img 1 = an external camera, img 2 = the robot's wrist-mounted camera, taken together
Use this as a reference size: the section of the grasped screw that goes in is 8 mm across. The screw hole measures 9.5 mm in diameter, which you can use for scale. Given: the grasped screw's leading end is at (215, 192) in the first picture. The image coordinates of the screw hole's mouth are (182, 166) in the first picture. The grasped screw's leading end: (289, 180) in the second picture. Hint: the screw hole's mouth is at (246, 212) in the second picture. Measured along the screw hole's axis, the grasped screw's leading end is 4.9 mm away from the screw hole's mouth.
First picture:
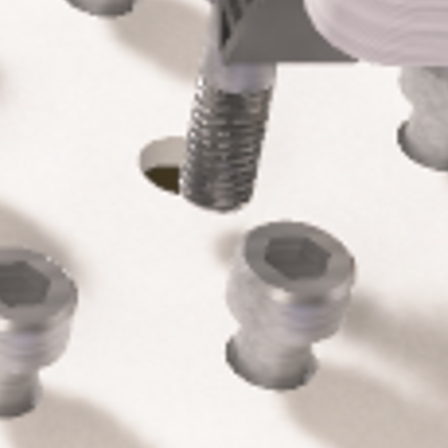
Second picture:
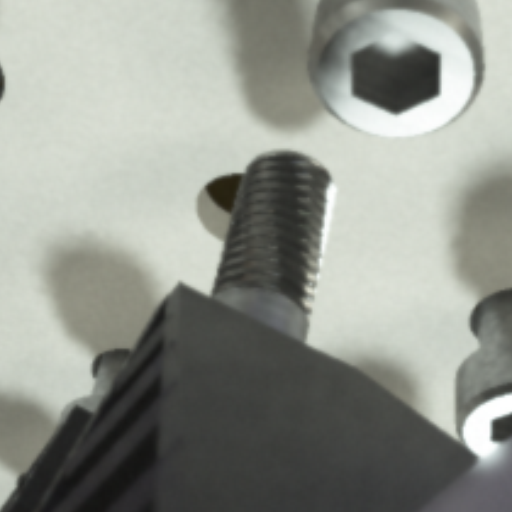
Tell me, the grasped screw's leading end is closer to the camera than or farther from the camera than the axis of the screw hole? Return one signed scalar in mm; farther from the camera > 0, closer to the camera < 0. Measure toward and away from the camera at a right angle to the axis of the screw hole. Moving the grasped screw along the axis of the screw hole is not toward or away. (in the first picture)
-8.7

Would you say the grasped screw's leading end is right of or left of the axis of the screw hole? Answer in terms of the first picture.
right

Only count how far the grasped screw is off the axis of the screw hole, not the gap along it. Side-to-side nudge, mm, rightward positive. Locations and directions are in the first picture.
-4.0 mm

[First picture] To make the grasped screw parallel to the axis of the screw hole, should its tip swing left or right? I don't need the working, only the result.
left

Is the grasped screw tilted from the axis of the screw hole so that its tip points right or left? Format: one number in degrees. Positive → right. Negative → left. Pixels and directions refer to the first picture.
2.4

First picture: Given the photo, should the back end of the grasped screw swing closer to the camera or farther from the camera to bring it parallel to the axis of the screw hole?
closer
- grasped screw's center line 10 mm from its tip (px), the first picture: (229, 114)
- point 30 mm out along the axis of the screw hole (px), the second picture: (192, 470)
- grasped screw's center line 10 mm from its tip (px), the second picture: (269, 268)
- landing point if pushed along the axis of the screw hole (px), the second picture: (295, 145)
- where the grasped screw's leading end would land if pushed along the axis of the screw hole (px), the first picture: (207, 227)
